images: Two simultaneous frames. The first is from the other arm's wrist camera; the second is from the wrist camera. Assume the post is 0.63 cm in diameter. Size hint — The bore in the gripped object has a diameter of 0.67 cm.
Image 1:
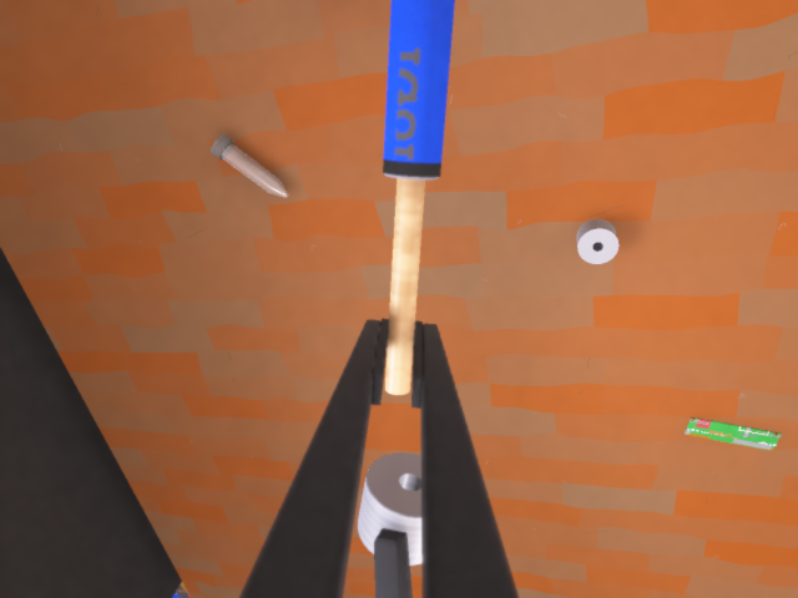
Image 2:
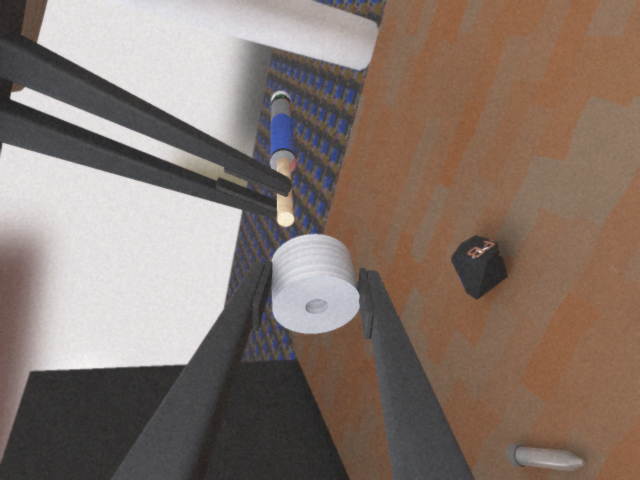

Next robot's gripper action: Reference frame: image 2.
Tilt the gripped object's back end 8° toward the camera, pivoting on its leading end. Move the gripped object 8 mm left and 2 mm away from the camera. Then push it straight on.
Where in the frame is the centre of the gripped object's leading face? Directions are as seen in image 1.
(410, 482)
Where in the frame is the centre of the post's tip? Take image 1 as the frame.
(397, 389)
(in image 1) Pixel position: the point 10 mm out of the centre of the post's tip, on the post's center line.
(395, 423)
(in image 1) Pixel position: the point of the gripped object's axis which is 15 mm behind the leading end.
(402, 521)
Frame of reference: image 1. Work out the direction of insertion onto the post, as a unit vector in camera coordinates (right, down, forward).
[0.06, -0.95, -0.31]
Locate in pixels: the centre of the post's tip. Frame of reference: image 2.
(285, 219)
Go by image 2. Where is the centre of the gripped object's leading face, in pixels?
(311, 263)
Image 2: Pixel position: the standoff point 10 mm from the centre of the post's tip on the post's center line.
(286, 233)
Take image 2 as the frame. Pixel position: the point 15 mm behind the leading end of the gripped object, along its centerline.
(315, 300)
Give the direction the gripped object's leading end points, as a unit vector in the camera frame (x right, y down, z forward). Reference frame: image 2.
[-0.11, -0.66, 0.74]
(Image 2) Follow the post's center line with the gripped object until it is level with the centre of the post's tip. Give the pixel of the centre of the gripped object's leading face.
(305, 213)
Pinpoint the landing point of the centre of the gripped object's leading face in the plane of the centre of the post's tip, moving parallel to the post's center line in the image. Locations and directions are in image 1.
(419, 380)
